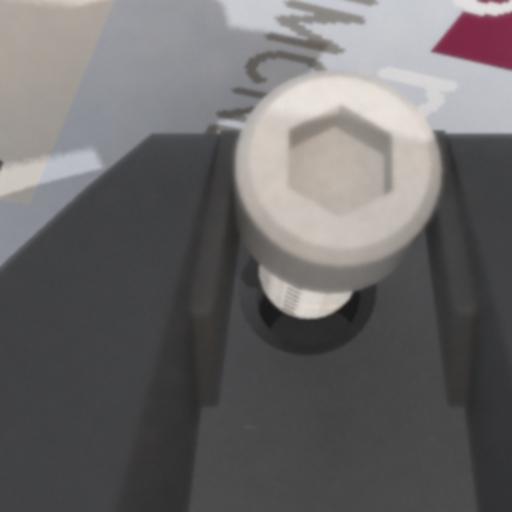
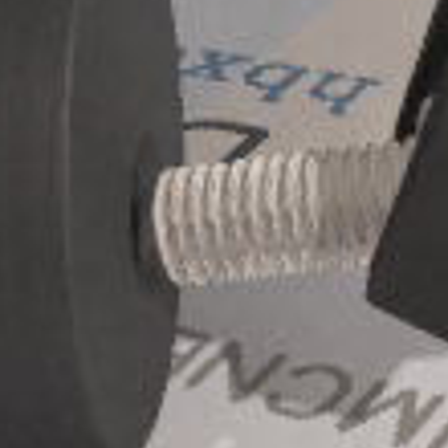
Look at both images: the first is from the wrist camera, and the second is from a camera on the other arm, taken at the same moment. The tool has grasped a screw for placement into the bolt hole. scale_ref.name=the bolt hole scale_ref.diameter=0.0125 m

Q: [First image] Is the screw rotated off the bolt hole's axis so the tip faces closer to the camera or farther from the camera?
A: farther

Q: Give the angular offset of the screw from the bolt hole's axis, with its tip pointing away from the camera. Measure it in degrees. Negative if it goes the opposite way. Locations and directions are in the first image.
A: 11

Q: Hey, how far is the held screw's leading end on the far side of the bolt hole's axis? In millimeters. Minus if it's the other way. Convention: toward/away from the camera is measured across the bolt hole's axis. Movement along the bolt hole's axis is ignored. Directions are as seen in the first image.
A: 1.3

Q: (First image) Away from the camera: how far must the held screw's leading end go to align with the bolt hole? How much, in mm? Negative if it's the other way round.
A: -1.3

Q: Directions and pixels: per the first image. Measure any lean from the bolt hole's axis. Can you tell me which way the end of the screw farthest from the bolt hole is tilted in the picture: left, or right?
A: Right
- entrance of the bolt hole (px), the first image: (307,289)
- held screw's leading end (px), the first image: (308,270)
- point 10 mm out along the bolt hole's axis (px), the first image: (305,252)
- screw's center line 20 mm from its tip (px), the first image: (322,221)
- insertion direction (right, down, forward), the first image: [0.01, 0.58, 0.81]
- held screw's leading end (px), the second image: (172,227)
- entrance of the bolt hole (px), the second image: (148,215)
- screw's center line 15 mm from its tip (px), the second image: (319,210)
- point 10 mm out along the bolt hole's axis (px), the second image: (249,215)
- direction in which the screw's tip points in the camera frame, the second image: [-0.90, 0.12, 0.42]
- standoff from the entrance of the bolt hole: 2.3 mm
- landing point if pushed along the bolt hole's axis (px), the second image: (149,227)
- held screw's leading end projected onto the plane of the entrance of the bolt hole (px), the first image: (308,278)

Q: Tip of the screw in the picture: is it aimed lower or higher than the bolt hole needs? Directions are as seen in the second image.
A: lower

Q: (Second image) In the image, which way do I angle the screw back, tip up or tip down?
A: Tip up

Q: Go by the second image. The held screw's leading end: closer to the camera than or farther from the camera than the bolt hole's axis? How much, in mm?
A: 0.6 mm farther
